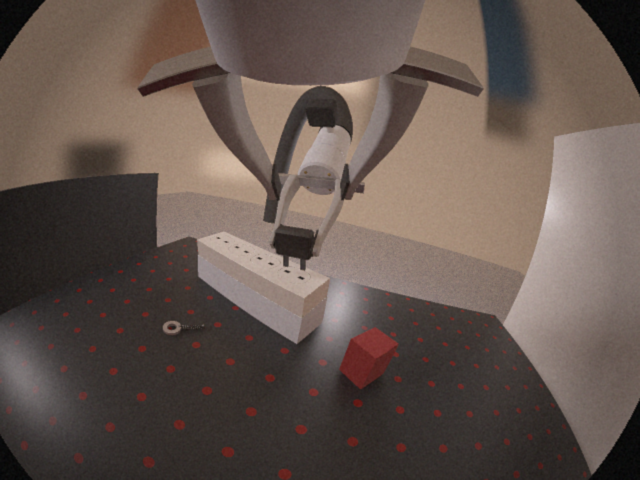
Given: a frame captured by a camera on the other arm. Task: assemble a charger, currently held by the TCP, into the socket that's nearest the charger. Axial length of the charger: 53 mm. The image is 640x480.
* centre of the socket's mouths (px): [294, 274]
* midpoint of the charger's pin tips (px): [294, 268]
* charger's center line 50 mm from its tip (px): [294, 231]
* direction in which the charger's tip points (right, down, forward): [-0.03, 0.86, 0.51]
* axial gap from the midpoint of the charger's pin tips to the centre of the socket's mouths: 9.5 mm
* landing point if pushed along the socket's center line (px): [293, 274]
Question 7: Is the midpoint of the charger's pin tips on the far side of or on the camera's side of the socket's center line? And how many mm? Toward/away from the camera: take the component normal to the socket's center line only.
Hard to tell from this view: somewhere between 7.0 mm to the camera's side and 4.0 mm to the far side. A closer look or another angle would help.
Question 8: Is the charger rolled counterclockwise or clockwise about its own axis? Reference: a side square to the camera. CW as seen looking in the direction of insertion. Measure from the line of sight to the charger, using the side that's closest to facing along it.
clockwise
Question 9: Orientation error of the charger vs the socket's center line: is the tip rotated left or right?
right
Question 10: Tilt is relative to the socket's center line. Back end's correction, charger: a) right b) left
a
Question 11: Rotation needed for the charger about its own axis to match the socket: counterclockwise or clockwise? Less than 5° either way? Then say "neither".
clockwise
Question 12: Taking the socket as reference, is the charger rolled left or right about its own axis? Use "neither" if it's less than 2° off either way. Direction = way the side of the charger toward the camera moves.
right
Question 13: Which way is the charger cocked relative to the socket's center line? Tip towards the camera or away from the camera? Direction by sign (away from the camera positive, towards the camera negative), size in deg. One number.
7
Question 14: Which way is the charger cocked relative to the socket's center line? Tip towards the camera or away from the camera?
away
